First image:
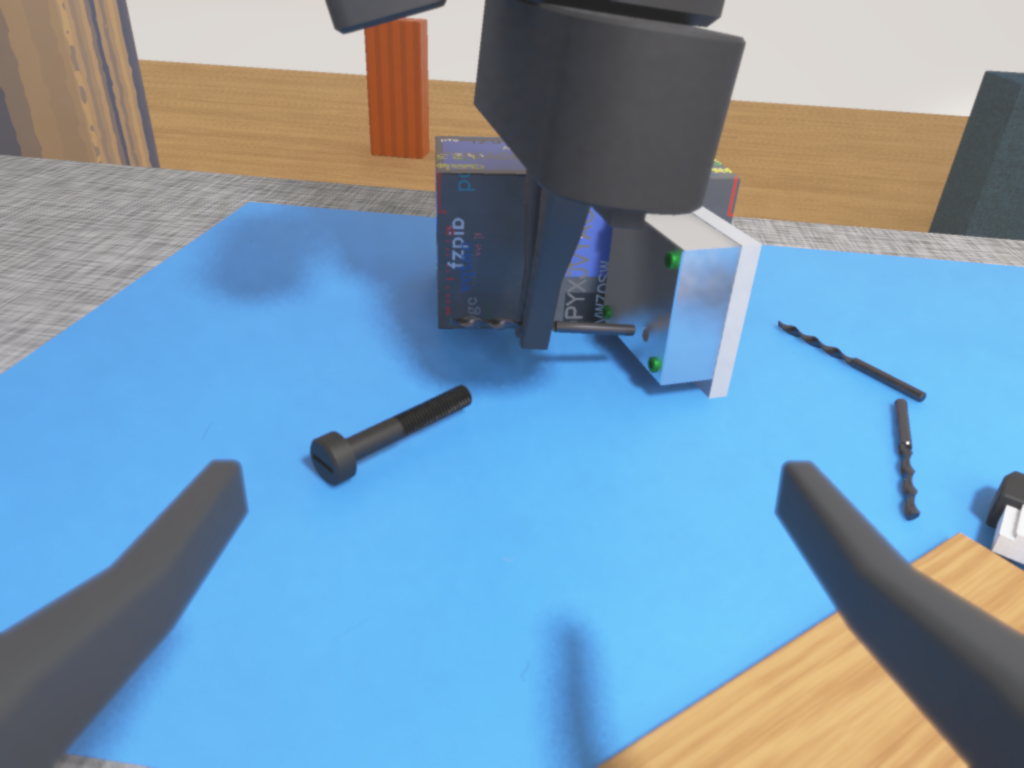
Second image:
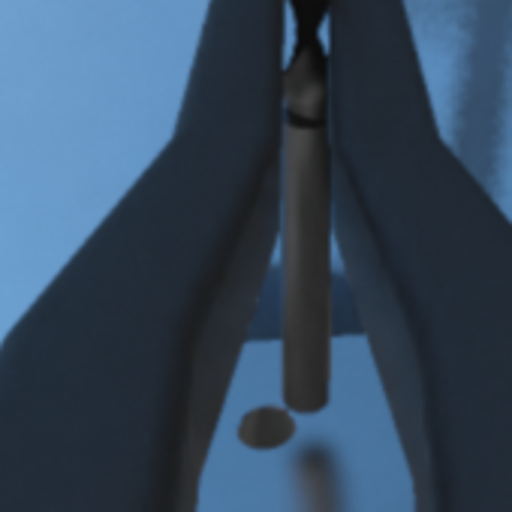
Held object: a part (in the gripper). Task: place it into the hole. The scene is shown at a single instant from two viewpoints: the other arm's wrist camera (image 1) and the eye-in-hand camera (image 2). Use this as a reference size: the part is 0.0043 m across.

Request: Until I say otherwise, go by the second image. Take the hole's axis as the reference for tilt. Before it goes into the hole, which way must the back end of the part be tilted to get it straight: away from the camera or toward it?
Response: The back end must be tilted 7° away from the camera.
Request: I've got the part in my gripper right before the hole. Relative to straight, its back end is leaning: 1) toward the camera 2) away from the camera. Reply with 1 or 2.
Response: 1
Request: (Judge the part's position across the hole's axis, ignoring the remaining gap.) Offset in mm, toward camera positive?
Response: 1 mm
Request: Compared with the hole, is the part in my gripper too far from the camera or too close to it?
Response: It's too close to the camera.
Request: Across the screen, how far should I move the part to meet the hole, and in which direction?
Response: 4 mm to the left
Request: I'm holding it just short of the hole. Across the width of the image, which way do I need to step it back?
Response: To the left.
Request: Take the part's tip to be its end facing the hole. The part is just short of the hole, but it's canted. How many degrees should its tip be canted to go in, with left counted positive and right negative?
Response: -5°
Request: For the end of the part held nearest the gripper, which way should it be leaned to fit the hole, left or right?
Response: left
